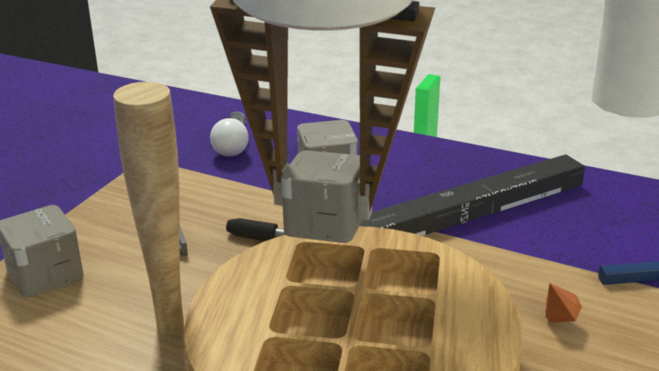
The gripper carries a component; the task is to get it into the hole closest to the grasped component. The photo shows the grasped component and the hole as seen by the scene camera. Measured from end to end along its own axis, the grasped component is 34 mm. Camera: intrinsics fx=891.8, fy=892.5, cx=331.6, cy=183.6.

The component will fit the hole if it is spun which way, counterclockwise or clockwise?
counterclockwise
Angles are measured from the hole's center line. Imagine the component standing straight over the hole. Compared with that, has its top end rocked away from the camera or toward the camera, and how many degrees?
Away from the camera, 5 degrees.
